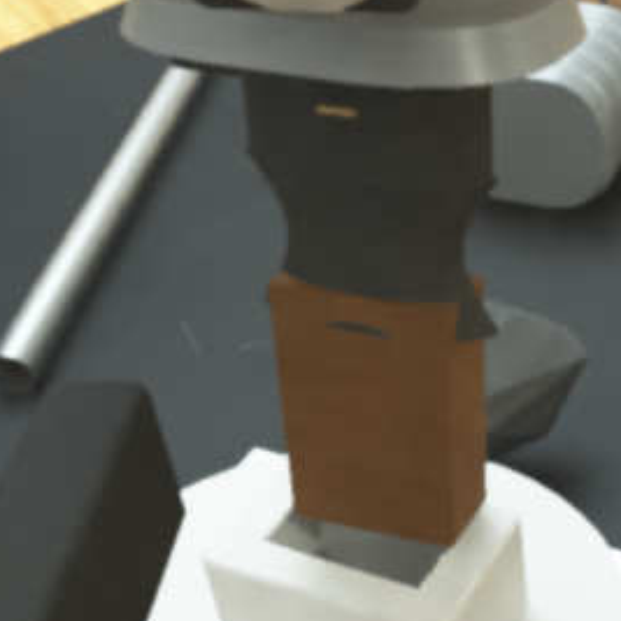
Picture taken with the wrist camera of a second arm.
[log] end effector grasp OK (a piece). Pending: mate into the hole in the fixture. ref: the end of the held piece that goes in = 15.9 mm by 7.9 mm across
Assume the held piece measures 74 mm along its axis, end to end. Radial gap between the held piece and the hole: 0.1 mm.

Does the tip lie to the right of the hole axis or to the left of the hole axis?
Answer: Right
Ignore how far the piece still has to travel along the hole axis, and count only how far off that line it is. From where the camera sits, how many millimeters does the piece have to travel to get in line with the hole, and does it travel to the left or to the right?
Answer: 3.0 mm, to the left
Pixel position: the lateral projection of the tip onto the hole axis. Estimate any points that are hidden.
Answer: [361, 527]
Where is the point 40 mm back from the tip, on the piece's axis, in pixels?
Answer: [364, 74]
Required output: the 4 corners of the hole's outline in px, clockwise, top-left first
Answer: [311, 485], [460, 528], [417, 586], [263, 539]
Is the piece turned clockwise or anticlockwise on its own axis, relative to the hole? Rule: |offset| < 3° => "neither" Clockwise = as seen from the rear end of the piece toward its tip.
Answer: Anticlockwise
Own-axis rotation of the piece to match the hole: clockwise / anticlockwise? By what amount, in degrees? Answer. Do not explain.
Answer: Clockwise, 6°
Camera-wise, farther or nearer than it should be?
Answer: Farther
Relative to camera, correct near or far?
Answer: Near
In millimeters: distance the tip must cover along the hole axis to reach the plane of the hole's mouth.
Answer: 0.8 mm
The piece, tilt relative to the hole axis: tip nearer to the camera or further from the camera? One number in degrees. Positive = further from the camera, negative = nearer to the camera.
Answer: -8
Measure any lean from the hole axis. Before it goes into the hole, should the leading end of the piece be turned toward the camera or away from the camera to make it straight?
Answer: away
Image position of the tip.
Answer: [391, 511]
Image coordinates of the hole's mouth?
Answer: [362, 533]
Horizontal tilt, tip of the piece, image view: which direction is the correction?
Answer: Right
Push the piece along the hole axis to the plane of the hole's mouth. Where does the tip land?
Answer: [392, 517]
